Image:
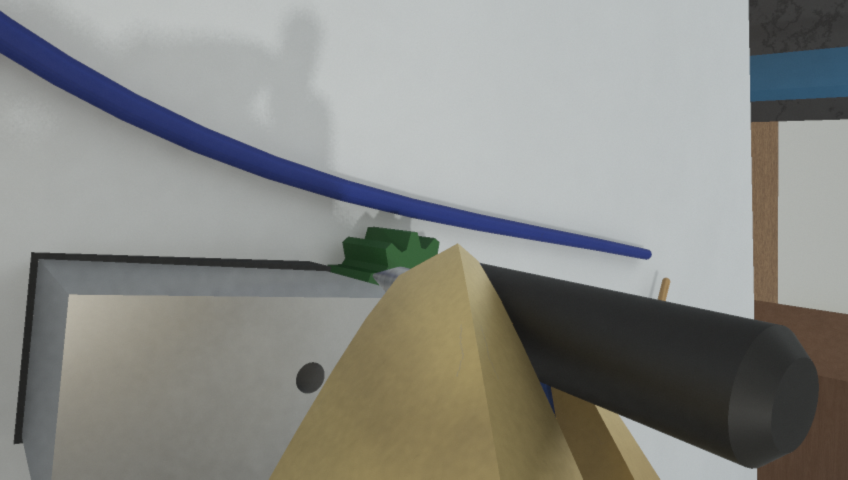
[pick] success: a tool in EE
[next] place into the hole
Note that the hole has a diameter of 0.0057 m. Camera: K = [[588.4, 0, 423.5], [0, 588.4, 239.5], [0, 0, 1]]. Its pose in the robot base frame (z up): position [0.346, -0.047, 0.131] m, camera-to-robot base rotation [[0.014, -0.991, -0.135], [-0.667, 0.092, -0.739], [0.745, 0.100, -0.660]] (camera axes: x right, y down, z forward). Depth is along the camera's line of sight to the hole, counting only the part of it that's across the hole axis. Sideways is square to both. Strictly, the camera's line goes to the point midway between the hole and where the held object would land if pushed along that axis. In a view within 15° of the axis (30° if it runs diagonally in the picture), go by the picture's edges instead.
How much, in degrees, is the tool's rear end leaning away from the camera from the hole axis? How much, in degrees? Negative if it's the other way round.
-3
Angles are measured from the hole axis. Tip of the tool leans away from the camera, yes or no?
Yes
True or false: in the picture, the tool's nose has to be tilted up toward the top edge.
False
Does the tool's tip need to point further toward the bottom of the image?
Yes
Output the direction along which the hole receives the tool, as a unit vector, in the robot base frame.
[-0.03, -0.18, -0.98]
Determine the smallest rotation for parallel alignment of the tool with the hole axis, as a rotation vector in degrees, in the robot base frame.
[4, 0, 0]
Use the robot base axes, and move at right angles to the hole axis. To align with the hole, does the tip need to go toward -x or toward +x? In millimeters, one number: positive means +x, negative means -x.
-19.3
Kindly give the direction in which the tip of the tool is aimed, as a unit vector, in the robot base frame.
[-0.02, -0.25, -0.97]
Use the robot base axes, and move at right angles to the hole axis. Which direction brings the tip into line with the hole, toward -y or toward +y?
+y
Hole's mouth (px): [310, 377]
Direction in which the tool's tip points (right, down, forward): [-0.56, -0.10, 0.82]
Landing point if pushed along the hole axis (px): [339, 266]
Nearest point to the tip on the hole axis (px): [343, 397]
